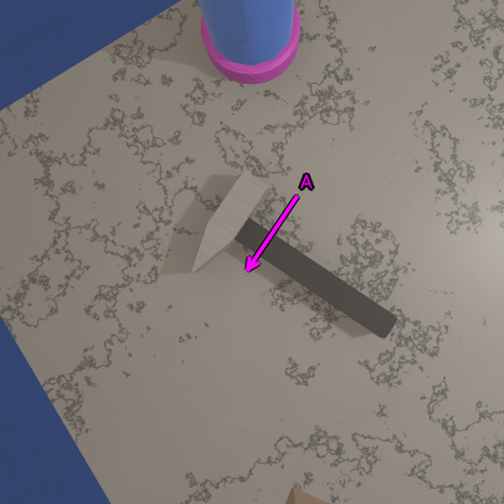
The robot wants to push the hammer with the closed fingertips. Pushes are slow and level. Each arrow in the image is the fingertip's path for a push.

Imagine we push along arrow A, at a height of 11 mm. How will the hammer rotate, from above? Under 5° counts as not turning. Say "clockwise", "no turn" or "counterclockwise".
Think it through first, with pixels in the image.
The push goes from [296, 196] to [248, 269].
In the image, it goes mostly down.
The center of mass is at [240, 223].
The push's line passes right of the center of mass.
Pushing down, right of the center of mass, turns it clockwise.
Answer: clockwise
